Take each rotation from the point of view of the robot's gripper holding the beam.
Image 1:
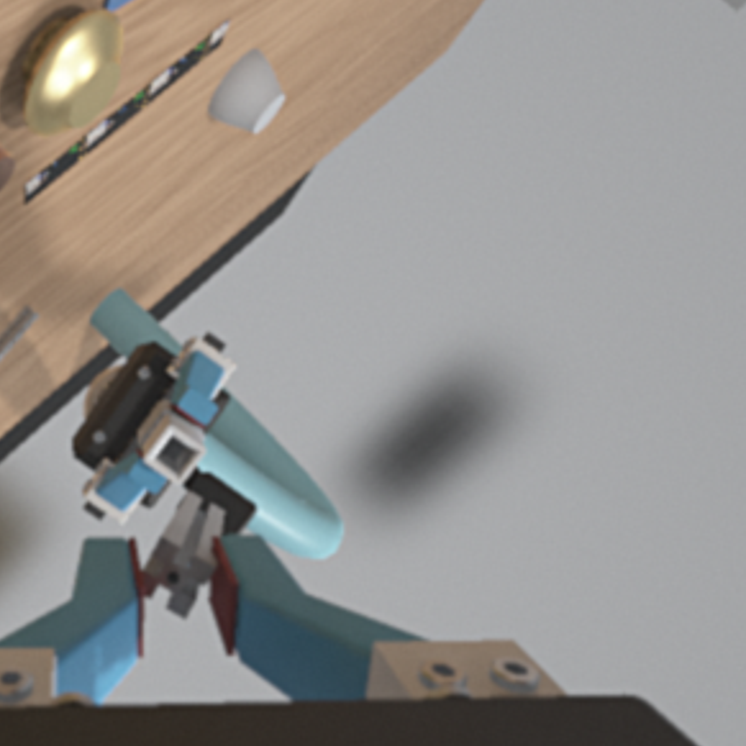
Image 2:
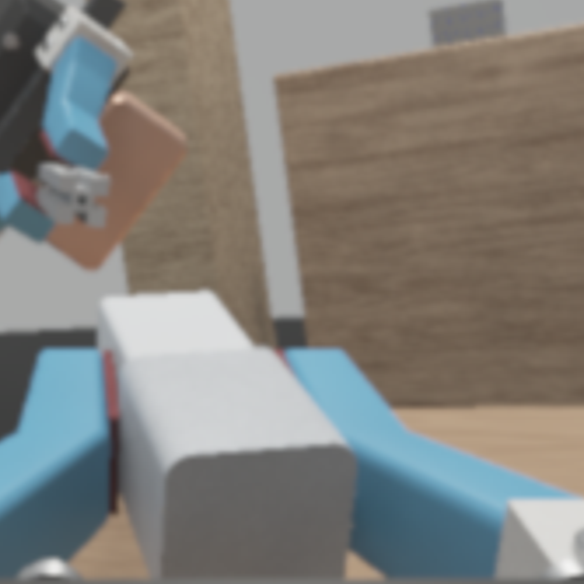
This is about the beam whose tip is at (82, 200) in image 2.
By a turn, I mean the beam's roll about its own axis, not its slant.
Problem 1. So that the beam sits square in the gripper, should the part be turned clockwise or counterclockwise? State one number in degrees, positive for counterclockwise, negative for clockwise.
29.1
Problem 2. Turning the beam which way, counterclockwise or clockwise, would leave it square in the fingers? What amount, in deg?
counterclockwise, 29.1 deg
